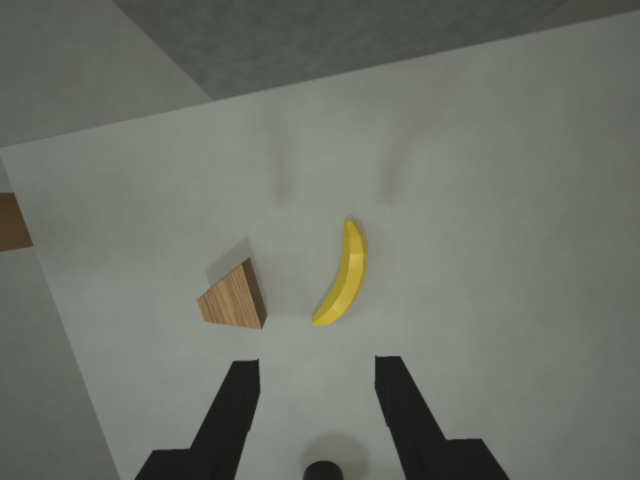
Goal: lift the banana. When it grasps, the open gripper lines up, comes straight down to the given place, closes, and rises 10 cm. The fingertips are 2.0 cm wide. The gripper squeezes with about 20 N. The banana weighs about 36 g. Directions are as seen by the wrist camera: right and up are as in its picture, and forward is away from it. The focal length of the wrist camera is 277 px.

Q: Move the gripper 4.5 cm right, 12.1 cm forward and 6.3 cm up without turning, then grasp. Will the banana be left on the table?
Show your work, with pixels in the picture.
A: Open fingertips: (331, 251) and (395, 249)
Their height above the table: 0.5 cm
Way in: clear.
The fingers overlap it by 1.7 cm from their tips.
Width at the pads: 2.7 cm
Once gripped, the pads press on it about 5° from head-on.
Weight: about 36 g
Center of mass: (345, 279), 2.9 cm horizontally from the middle of where it's gripped
The pads can hold that.
Answer: No.

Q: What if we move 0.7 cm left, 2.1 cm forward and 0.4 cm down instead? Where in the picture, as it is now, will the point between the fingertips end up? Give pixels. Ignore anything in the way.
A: (305, 362)

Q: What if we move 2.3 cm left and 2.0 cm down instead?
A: (275, 409)

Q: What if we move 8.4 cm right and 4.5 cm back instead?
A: (534, 430)

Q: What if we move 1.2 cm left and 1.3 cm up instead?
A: (296, 349)
